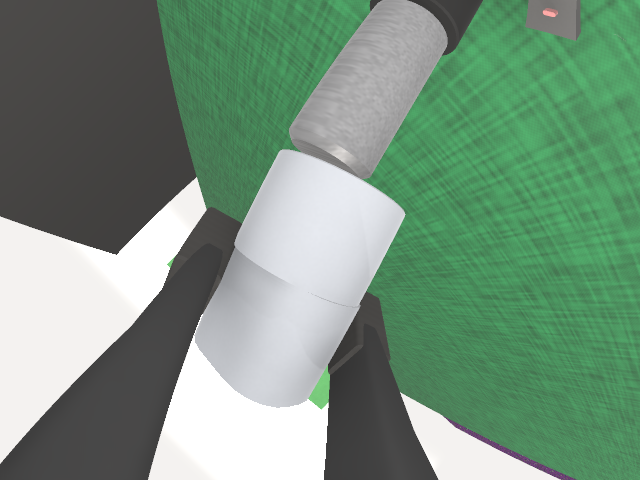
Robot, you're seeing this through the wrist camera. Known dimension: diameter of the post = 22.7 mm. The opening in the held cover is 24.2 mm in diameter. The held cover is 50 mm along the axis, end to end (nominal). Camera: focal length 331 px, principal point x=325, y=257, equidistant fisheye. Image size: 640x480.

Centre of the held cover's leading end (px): x=342, y=183
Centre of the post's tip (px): x=325, y=160
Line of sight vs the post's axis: 79°
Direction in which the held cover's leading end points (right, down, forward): [0.46, -0.89, -0.08]
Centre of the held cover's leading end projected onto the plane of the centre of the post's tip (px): x=348, y=172

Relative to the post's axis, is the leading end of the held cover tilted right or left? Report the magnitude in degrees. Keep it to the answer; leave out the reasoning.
Left, 3°

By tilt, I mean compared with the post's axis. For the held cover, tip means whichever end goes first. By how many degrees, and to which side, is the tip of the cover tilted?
3° to the left

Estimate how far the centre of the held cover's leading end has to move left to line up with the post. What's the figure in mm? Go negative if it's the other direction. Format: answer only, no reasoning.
6.3
